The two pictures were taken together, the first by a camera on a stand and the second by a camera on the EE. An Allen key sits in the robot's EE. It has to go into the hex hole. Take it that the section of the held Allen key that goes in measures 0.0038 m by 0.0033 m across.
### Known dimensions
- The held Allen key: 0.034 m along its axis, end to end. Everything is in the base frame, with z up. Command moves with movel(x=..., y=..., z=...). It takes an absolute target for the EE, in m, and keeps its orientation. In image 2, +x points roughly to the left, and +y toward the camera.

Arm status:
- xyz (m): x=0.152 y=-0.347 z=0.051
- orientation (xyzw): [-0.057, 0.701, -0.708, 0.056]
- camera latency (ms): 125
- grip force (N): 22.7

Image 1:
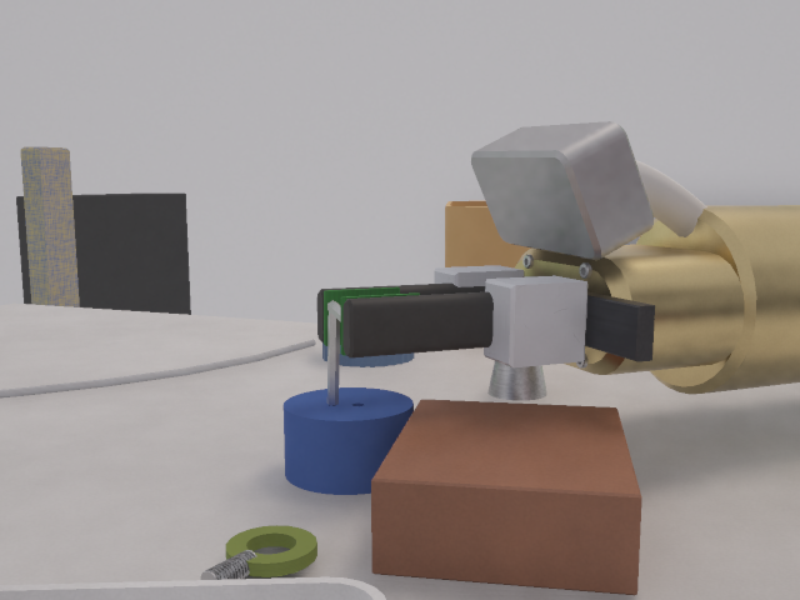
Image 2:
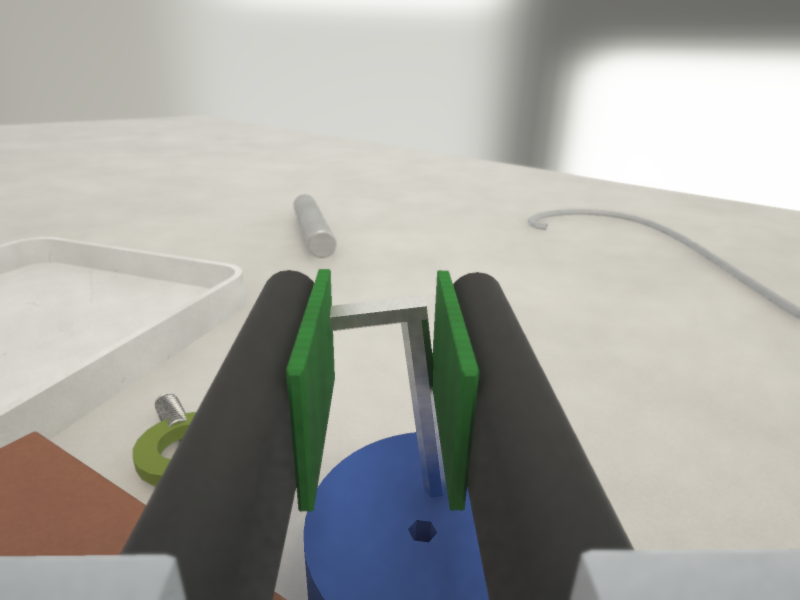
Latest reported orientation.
[-0.057, 0.701, -0.708, 0.056]
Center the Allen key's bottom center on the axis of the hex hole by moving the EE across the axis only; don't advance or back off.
movel(x=0.153, y=-0.339, z=0.051)
